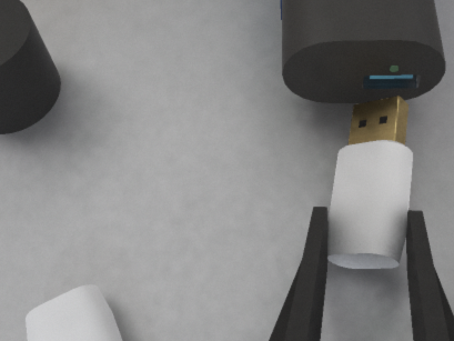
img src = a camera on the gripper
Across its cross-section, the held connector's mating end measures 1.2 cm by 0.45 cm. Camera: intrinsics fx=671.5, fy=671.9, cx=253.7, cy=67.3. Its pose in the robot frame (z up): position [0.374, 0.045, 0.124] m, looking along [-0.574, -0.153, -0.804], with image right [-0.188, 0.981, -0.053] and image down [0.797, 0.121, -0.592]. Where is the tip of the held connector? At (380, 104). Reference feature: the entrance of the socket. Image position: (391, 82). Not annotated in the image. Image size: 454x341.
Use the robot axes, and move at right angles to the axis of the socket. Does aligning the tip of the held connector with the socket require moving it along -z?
no
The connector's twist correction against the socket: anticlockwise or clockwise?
The twist correction is clockwise.
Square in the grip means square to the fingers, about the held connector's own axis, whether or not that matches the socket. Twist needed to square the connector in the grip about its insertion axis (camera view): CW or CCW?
CW
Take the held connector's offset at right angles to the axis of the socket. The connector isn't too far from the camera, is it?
Yes, it is.
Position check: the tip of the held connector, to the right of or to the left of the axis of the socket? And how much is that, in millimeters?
left, 3 mm
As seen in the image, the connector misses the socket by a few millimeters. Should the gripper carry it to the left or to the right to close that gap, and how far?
To the right, 3 mm
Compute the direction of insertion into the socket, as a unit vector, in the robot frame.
[-0.99, -0.17, 0.00]
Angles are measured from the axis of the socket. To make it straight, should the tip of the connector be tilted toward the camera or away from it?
The tip should be tilted 2.4° away from the camera.
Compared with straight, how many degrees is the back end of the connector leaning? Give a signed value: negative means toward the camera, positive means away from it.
+2.4°
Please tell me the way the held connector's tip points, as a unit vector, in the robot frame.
[-1.00, 0.01, 0.07]
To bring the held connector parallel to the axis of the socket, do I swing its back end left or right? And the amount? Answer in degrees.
right, 10.9°
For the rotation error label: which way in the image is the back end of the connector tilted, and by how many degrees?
Left, 10.9°
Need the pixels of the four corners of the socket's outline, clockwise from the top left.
(363, 75), (421, 74), (417, 88), (362, 88)
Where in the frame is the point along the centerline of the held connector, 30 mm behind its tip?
(365, 231)
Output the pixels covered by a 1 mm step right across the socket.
4.5
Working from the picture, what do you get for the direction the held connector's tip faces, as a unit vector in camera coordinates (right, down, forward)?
[0.20, -0.84, 0.51]
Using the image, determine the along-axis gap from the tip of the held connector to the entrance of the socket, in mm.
4 mm
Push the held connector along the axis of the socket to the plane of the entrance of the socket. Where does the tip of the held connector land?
(379, 88)
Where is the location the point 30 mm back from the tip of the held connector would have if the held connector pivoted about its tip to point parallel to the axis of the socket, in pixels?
(394, 230)
